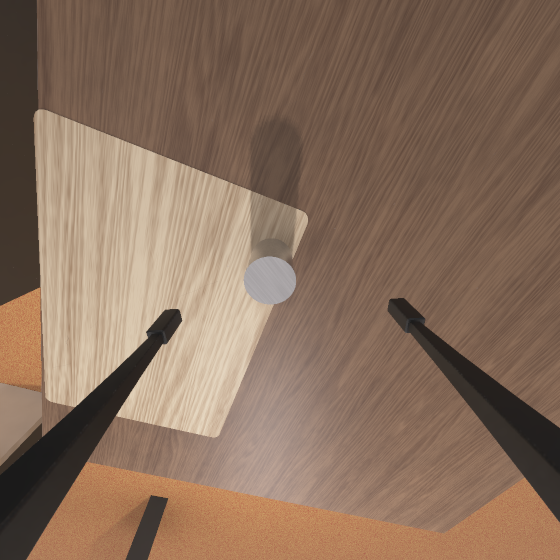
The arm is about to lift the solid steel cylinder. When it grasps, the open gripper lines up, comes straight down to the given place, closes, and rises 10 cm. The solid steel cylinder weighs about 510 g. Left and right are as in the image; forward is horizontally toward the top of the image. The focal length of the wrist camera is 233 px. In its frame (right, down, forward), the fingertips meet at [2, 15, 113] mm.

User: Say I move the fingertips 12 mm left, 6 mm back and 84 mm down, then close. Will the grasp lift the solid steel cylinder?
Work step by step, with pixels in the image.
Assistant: Open fingertips: [206, 265] and [328, 259]
Their height above the table: 32 mm
Way in: clear.
The fingers overlap it by 22 mm from their tips.
Width at the pads: 37 mm
Once gripped, the pads press on it about 15° from head-on.
Weight: about 510 g
Center of mass: [270, 268], 8 mm horizontally from the middle of where it's gripped
The pads can hold that.
Answer: Yes

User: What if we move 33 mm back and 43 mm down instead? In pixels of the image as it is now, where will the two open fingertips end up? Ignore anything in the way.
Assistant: [212, 322] and [352, 315]

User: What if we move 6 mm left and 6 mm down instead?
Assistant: [173, 308] and [370, 299]

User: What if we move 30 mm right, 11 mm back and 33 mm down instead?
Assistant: [251, 302] and [409, 294]

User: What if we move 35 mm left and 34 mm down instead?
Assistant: [145, 285] and [307, 277]

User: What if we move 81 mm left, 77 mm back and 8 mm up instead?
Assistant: [59, 435] and [229, 427]

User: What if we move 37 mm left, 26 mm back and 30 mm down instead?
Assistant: [148, 325] and [302, 317]

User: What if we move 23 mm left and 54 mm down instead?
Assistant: [177, 273] and [321, 265]
